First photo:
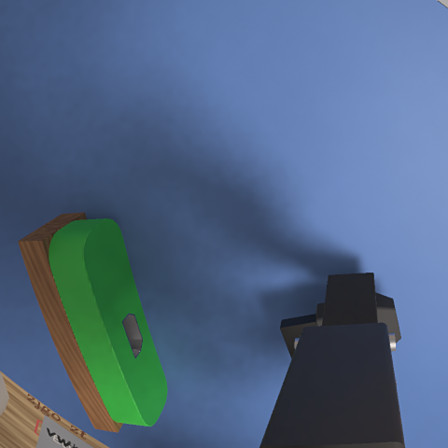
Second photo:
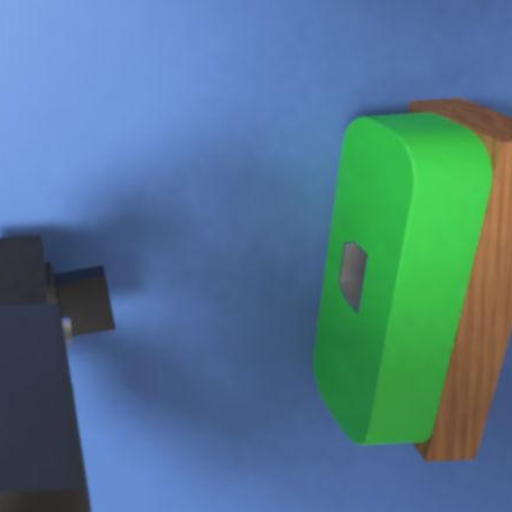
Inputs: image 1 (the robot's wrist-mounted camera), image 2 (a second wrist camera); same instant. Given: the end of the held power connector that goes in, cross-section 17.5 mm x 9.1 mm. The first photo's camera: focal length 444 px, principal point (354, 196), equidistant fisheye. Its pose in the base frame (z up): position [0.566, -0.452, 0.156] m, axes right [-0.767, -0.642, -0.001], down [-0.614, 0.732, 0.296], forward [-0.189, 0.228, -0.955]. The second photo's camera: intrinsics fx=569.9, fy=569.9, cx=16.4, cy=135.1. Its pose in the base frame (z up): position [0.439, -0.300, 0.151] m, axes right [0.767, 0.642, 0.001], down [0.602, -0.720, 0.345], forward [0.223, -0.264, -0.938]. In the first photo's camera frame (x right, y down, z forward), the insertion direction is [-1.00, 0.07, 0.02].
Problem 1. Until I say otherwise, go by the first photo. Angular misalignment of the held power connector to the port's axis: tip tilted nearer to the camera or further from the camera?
Further

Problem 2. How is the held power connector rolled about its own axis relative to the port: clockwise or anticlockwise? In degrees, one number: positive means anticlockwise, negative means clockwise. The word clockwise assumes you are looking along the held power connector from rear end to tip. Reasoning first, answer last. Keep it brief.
Across its tip, its midline runs from (280, 321) to (294, 356)
Matched to the port, that would run from (281, 320) to (293, 356)
So it's rolled about 2° anticlockwise
So: 2

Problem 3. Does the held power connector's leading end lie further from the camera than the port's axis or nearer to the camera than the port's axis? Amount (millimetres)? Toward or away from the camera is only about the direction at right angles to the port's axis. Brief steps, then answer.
The first photo: tip at (287, 339), port at (133, 333)
The second photo: tip at (108, 293), port at (351, 273)
Let g be the gap along the axis, d the offset away from the first photo's camera, and s the offset downward in the first photo
s ≈ 1.4 mm
In the first photo it looks 58.3 mm out along the axis: 0.86 g + 0.51 d = 58.3
In the second photo it looks 1.5 mm across the axis (down is positive): -0.94 d - 0.33 s = 1.5
Solving: g = 69.0 mm, d = -2.1 mm
So: Nearer, 2.1 mm

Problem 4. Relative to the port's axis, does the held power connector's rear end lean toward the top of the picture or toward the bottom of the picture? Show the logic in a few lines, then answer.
Tip at (287, 339)
30 mm back along its center line: (363, 325)
If it were straight, that would be at (365, 335)
The difference has a component of 10.5 px toward the top of the picture
At about 2.6 px/mm, that's 10.5 / 2.6 = 4.0 mm
Its rear end leans asin(4.0 / 30) = 8° that way, so its tip points toward the bottom of the picture
So: Up
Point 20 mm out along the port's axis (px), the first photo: (174, 335)
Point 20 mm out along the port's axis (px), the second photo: (280, 277)
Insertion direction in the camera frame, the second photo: [1.00, -0.07, -0.02]
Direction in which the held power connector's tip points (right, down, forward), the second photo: [0.98, -0.20, -0.09]
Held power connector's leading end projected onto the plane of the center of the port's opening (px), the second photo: (356, 278)
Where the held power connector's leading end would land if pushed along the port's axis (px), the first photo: (131, 337)
